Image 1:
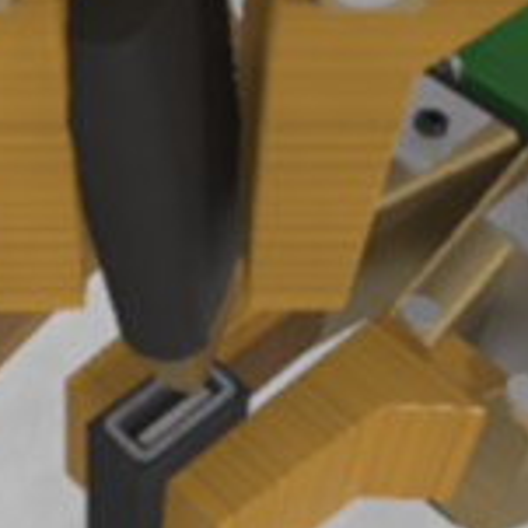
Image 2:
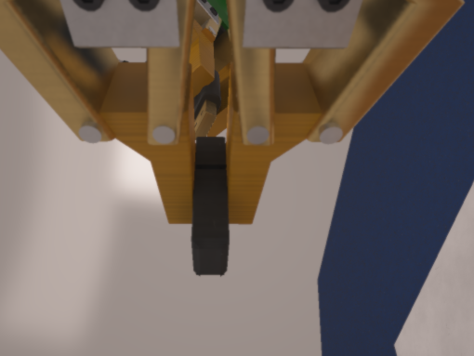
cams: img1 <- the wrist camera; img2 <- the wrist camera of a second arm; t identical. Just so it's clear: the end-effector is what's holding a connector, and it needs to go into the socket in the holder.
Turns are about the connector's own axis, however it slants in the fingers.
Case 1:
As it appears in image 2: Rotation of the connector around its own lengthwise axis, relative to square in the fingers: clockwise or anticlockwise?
anticlockwise
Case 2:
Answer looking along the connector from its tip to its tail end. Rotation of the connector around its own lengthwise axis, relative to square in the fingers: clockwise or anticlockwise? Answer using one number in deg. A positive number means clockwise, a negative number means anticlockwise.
-20.7
